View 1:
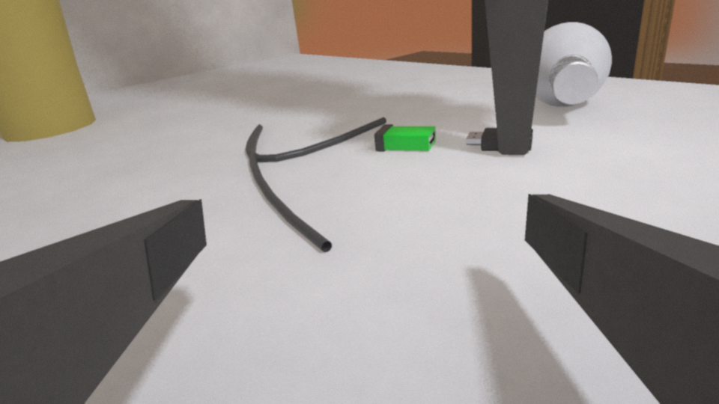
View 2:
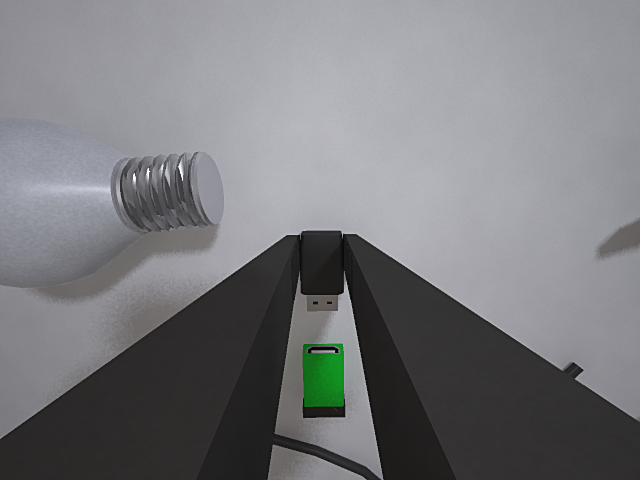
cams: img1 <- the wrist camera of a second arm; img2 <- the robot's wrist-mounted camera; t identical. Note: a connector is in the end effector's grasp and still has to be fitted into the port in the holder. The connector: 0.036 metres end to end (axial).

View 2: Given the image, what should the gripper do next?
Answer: It's lined up and straight, so guide it straight in.
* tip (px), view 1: (467,138)
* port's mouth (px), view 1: (432,138)
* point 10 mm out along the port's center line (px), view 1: (448,138)
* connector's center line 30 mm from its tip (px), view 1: (520,139)
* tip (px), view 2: (322,309)
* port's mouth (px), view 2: (323,349)
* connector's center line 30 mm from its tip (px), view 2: (321,246)
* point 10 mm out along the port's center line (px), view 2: (322,331)
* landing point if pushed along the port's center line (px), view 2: (323,349)
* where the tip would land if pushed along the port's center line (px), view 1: (432,138)
